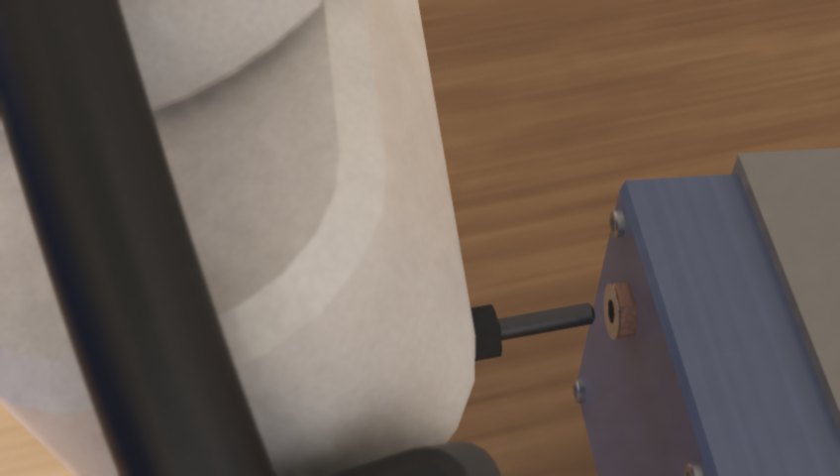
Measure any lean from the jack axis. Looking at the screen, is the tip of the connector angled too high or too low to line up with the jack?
Too high
